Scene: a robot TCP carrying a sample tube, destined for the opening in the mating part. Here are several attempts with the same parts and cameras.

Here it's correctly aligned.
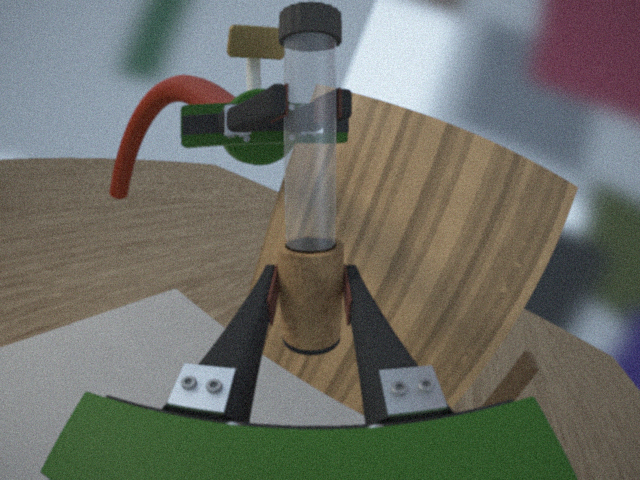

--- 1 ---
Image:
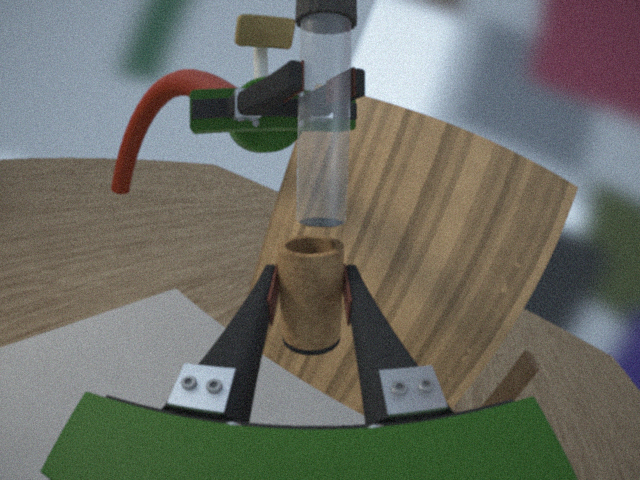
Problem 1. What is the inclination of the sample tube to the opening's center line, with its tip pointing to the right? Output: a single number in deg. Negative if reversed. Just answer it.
-1
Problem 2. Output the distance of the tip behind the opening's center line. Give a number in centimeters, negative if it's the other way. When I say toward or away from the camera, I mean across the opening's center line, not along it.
0.11
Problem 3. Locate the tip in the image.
(321, 222)
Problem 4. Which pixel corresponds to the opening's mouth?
(310, 245)
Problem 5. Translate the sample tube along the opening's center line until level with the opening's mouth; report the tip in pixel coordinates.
(321, 244)

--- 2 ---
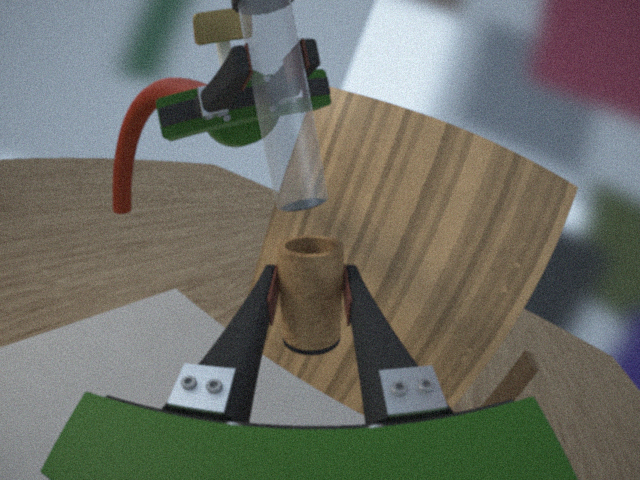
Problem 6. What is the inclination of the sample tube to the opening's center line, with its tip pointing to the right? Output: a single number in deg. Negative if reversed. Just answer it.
10
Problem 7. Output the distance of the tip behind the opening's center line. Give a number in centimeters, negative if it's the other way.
-0.40
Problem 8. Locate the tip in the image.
(303, 204)
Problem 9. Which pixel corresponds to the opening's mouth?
(310, 245)
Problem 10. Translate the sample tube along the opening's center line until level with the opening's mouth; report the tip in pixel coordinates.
(303, 247)

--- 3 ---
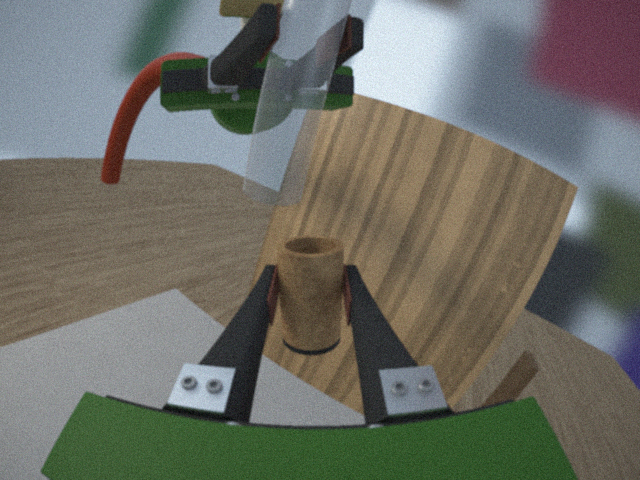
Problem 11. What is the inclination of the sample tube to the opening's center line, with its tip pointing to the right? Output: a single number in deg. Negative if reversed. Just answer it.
-13
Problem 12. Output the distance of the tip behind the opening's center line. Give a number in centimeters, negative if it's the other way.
-1.79
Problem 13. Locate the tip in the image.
(271, 195)
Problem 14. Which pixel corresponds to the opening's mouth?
(310, 245)
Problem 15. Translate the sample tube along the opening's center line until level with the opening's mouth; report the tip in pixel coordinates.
(274, 259)

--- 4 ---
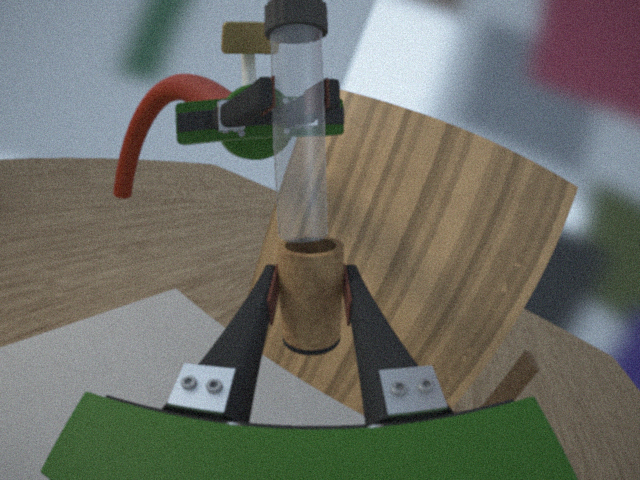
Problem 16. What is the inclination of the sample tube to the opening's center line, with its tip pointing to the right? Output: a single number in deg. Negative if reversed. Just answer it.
2
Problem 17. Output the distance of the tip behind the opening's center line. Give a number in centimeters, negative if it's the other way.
0.08
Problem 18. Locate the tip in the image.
(303, 236)
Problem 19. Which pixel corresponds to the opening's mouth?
(310, 245)
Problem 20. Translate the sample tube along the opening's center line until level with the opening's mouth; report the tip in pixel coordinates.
(303, 244)
